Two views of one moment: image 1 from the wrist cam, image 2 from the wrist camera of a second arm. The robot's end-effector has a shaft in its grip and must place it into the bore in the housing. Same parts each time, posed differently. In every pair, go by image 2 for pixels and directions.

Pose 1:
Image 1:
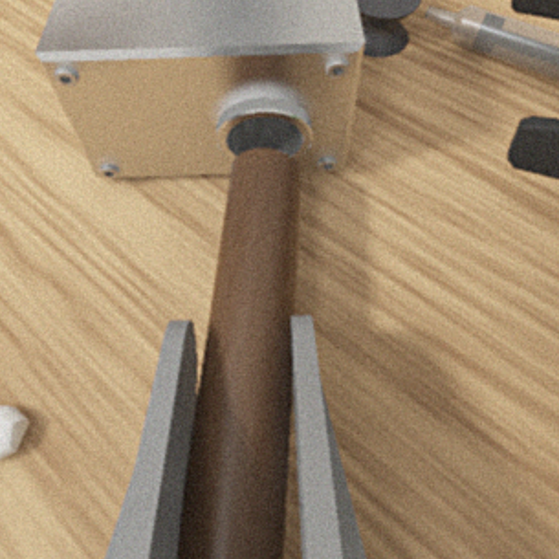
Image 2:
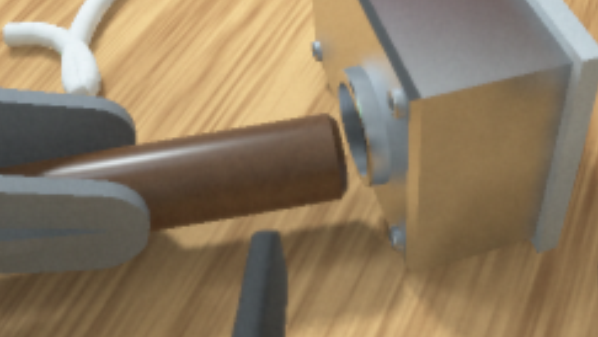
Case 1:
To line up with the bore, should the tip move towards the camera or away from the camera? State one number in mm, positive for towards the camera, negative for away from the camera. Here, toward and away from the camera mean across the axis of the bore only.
+4.2
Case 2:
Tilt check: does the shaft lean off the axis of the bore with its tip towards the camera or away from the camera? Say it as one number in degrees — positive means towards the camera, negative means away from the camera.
+4

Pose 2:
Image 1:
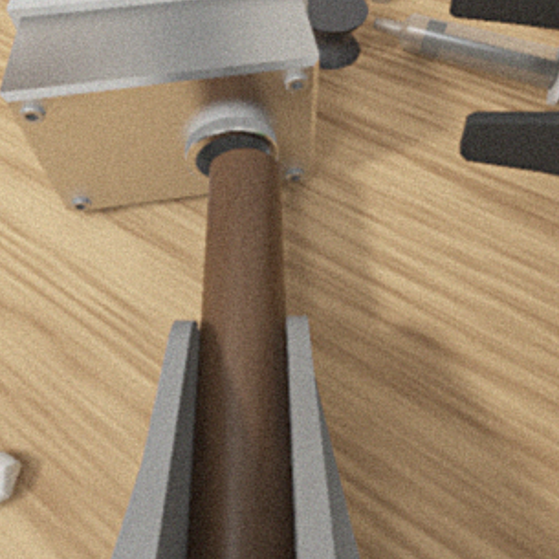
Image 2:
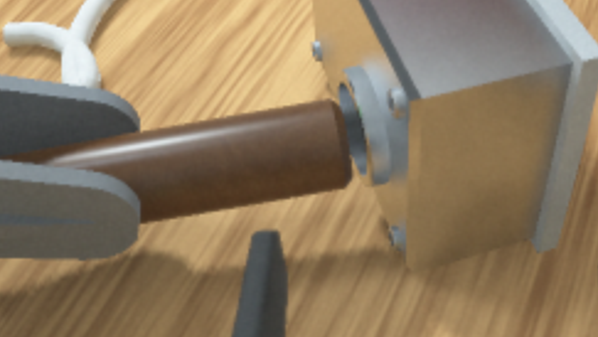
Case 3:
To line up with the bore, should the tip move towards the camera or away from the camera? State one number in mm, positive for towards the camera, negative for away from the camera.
-2.0
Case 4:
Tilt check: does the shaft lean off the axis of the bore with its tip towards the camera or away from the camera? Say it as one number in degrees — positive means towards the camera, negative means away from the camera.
+6
